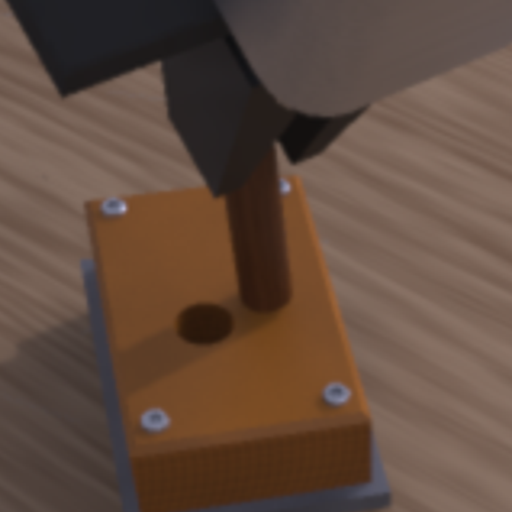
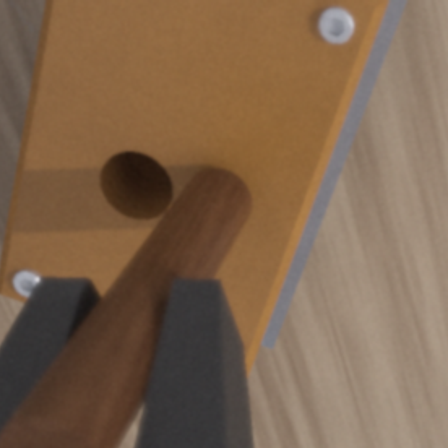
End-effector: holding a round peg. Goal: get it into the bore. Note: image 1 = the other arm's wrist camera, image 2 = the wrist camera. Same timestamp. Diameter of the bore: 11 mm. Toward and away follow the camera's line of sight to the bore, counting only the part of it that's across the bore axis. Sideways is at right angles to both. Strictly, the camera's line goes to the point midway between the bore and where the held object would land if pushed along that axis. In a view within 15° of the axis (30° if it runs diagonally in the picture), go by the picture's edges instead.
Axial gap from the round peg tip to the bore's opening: 1.7 mm
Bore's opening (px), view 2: (136, 186)
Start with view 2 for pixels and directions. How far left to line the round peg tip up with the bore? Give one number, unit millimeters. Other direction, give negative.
11.2
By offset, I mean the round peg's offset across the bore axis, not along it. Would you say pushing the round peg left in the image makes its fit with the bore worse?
No
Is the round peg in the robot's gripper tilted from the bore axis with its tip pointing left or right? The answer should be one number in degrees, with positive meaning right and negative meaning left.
3
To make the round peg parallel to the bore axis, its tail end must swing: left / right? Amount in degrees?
Right, 3°
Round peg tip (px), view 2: (219, 199)
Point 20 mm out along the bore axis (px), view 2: (95, 246)
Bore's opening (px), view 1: (204, 323)
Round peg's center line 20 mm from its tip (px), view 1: (253, 202)
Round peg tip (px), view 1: (266, 293)
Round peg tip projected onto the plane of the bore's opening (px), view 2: (221, 195)
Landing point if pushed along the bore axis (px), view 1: (266, 301)
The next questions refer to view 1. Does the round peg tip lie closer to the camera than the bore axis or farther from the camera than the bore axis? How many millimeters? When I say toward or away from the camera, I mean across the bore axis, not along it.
Farther, 5.0 mm
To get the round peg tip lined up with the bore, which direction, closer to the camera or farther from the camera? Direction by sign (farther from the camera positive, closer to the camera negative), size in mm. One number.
-5.0
